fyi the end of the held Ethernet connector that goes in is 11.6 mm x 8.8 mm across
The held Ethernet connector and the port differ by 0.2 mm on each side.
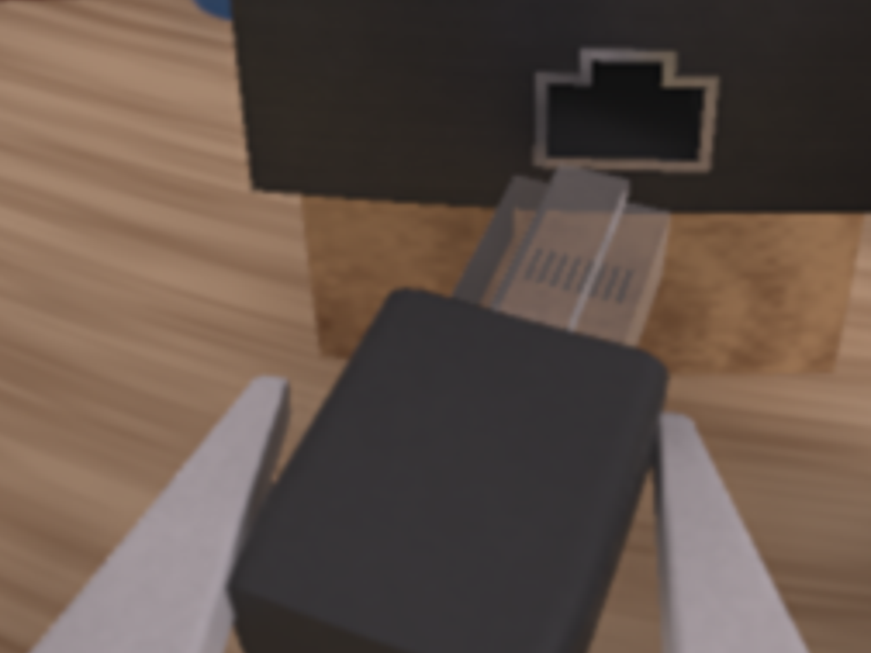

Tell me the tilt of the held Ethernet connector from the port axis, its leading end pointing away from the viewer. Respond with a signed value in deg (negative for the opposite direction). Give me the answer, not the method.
-4
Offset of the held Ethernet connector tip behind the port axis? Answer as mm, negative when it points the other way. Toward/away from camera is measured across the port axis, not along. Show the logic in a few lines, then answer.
Leading end at (590, 224), port at (624, 123)
Gap along the axis ≈ 6.9 mm
Pushed straight in, it lands at (590, 170)
Its miss has a component of 46.9 px away from the viewer
Scale that way ≈ 10.5 px/mm
Offset = 46.9 / 10.5 = 4.5 mm
Answer: 4.5
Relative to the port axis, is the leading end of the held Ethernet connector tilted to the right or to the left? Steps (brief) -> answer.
Leading end at (590, 224)
30 mm back along its center line: (442, 553)
If it were straight, that would be at (588, 551)
The difference has a component of 149.3 px to the left
At about 18.17 px/mm, that's 149.3 / 18.17 = 8.2 mm
Its back end leans asin(8.2 / 30) = 16° that way, so its leading end points to the right
Answer: Right
